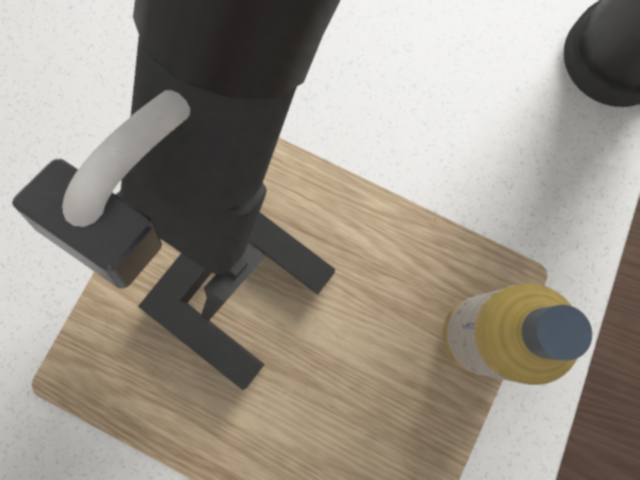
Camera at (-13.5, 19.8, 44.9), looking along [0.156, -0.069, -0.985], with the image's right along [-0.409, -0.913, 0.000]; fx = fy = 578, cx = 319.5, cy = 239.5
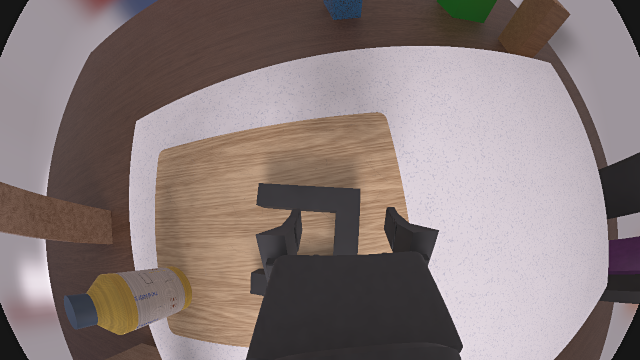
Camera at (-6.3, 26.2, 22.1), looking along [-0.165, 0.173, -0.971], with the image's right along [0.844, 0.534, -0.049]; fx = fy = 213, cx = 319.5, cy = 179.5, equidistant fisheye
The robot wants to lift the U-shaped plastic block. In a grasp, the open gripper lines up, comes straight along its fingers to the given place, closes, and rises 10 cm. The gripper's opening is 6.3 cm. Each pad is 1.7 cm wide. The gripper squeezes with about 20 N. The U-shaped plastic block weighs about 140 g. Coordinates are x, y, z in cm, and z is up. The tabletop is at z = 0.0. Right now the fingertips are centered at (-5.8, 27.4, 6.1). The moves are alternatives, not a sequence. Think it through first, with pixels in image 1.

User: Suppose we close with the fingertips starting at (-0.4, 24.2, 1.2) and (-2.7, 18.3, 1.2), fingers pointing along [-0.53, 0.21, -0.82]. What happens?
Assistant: Open fingertips: (199, 206) and (280, 202)
Their height above the table: 1.2 cm
Way in: clear.
The fingers overlap it by 1.5 cm from their tips.
They meet a corner or a slope.
That's too steep for friction to hold.
Answer: It slips out as the fingers close.

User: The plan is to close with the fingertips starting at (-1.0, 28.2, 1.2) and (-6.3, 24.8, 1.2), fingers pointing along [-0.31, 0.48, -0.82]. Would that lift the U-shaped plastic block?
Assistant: Open fingertips: (153, 234) and (220, 279)
Their height above the table: 1.2 cm
Way in: clear.
The fingers overlap it by 2.4 cm from their tips.
Width at the pads: 2.1 cm
Once gripped, the pads press on it head-on.
Weight: about 140 g
Center of mass: (229, 281)
The pads can hold that.
Answer: Yes.

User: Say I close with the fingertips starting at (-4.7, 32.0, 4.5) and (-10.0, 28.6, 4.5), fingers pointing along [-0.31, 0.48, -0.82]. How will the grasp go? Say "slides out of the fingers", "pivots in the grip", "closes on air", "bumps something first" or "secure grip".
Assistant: Open fingertips: (108, 295) and (182, 345)
Their height above the table: 4.5 cm
Way in: clear.
Between the pads: nothing. They close 2.4 cm to the side of it.
Answer: closes on air

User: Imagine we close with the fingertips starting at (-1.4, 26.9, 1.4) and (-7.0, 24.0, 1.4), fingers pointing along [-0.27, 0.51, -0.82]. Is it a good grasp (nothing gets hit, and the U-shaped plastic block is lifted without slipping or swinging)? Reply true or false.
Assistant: Open fingertips: (170, 232) and (233, 283)
Their height above the table: 1.4 cm
Way in: clear.
The fingers overlap it by 2.1 cm from their tips.
Width at the pads: 2.1 cm
Once gripped, the pads press on it head-on.
Weight: about 140 g
Center of mass: (229, 281)
The pads can hold that.
Answer: true

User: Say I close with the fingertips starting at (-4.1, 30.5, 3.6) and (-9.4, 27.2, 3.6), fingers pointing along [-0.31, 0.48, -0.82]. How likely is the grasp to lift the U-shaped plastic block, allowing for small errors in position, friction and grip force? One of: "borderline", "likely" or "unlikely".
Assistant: Open fingertips: (129, 281) and (200, 330)
Their height above the table: 3.6 cm
Way in: clear.
Between the pads: nothing. They close 0.6 cm short of it.
Answer: unlikely
